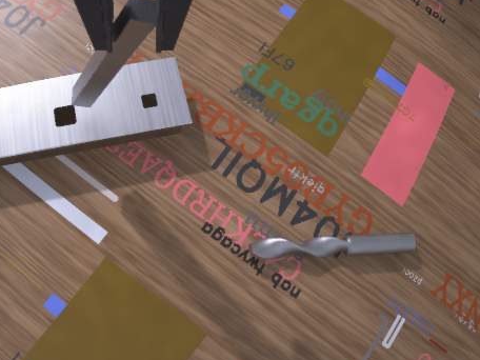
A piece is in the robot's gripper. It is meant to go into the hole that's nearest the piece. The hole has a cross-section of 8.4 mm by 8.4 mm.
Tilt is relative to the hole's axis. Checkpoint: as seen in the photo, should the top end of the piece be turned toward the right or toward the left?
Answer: left
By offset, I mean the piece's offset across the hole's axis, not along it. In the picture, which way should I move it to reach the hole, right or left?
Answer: left
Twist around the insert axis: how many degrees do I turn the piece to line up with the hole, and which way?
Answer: 10°, counterclockwise
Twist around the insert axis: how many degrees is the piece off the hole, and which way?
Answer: 10°, clockwise
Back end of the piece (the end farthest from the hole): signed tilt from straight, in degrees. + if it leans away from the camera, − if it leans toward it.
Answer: -11°
